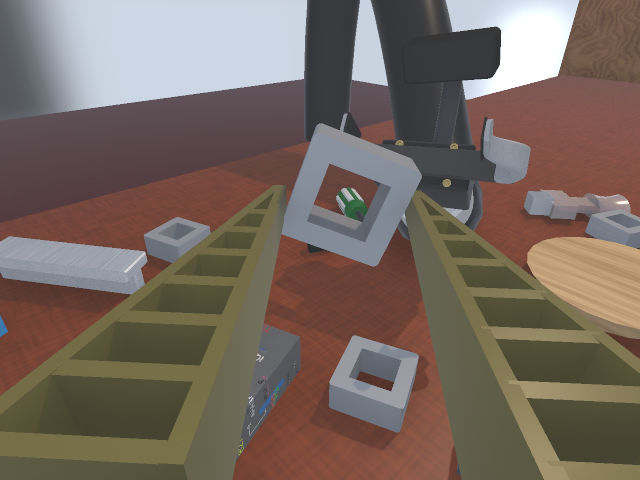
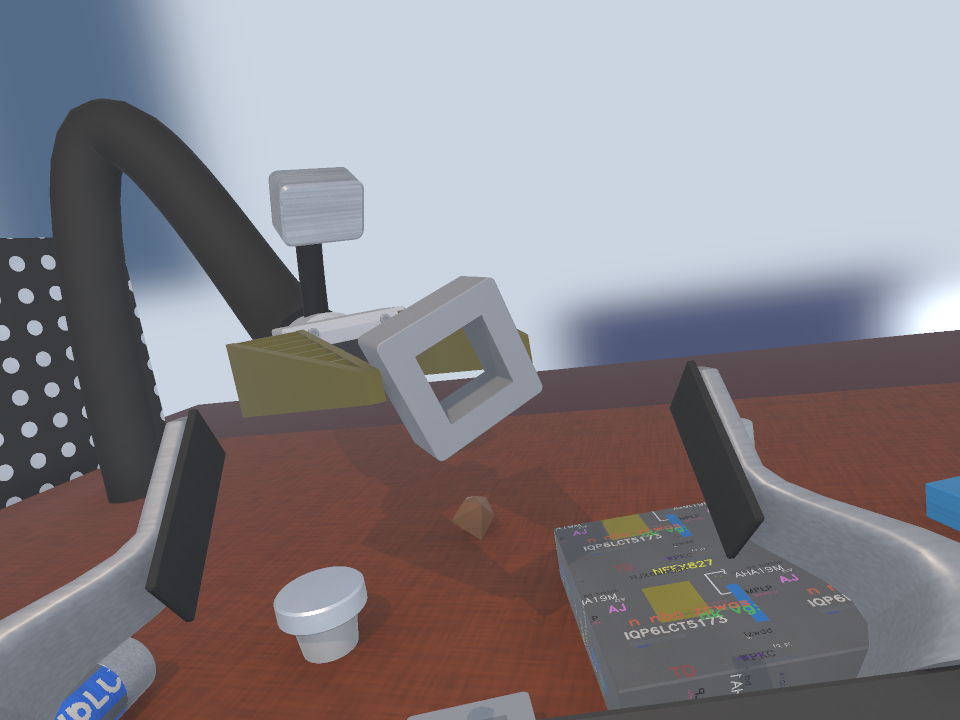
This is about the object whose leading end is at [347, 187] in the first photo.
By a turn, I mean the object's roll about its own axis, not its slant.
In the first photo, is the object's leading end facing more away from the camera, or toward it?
Away
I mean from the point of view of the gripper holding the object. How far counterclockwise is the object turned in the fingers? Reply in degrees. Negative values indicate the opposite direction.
-19.2
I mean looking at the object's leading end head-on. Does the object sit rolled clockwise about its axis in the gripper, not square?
No
